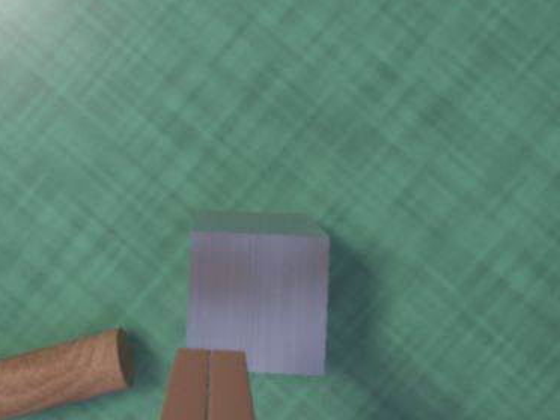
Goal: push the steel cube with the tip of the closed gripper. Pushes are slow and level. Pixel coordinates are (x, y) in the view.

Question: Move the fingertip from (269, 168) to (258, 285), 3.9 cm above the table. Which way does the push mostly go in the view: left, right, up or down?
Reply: down

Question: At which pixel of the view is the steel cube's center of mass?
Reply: (253, 283)

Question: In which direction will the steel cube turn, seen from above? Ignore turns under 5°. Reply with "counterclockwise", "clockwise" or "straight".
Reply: straight
